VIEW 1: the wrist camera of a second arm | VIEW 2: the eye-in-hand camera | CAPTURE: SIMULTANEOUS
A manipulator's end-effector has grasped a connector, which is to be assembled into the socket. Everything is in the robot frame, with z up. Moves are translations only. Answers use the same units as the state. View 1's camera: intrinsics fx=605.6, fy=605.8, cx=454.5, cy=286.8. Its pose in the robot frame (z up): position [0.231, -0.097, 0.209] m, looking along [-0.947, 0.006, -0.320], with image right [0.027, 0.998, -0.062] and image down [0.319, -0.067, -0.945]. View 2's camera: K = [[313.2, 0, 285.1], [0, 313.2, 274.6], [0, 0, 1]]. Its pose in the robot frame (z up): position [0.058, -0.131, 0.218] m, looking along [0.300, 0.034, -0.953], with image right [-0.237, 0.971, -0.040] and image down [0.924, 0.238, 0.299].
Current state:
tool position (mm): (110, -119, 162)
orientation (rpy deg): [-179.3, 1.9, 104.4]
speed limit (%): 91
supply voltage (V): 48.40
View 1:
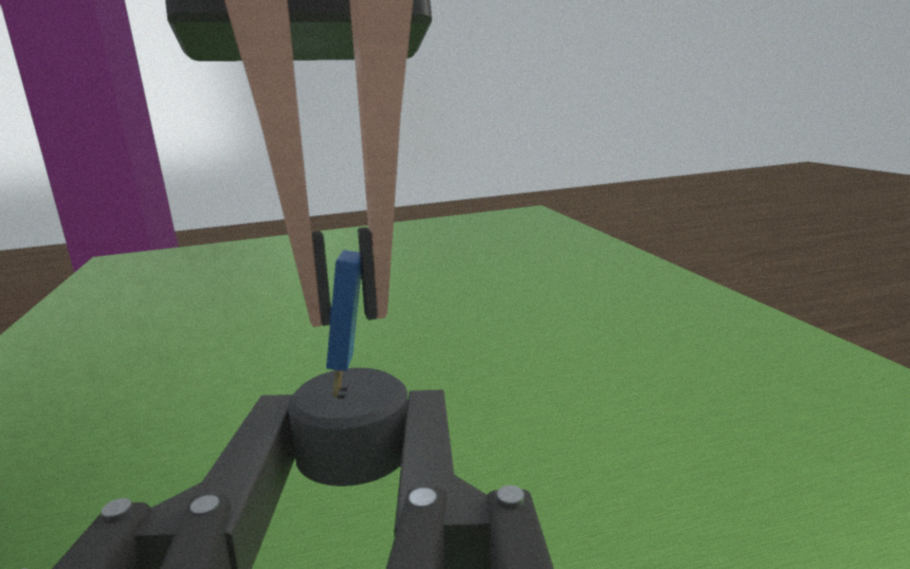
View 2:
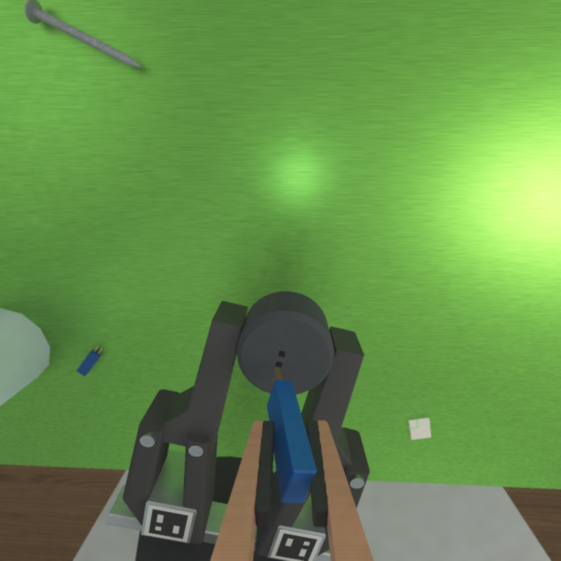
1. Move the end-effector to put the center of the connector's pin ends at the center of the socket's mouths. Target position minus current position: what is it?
(-3, 0, -2)
